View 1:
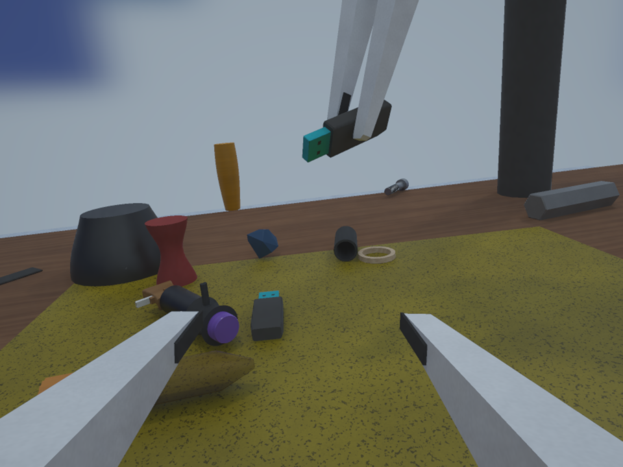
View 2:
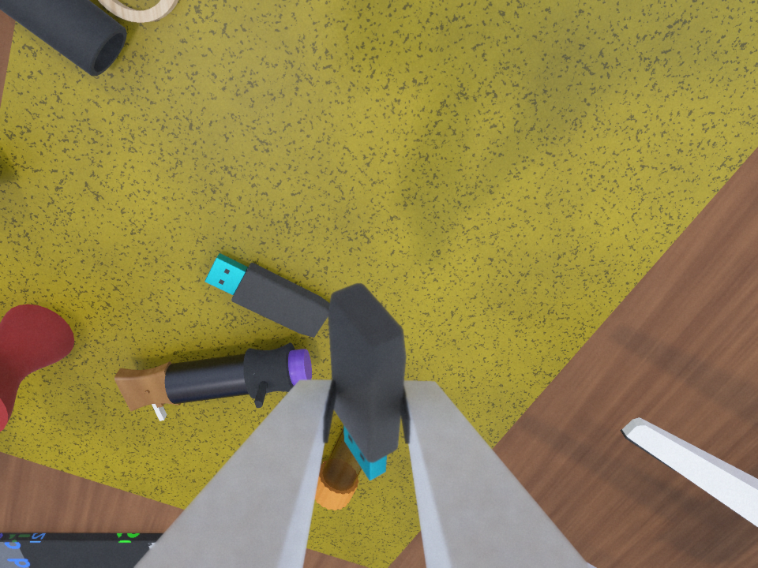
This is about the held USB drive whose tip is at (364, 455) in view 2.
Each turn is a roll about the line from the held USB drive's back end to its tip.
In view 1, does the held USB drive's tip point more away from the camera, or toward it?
toward
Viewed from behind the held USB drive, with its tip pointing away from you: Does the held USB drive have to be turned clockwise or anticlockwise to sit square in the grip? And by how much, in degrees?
clockwise, 32 degrees
